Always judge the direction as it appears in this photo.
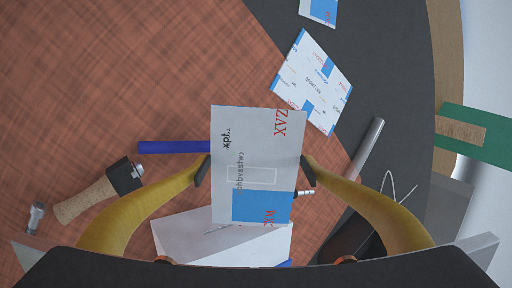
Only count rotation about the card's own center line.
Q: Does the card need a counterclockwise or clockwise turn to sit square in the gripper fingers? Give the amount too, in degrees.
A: 0°
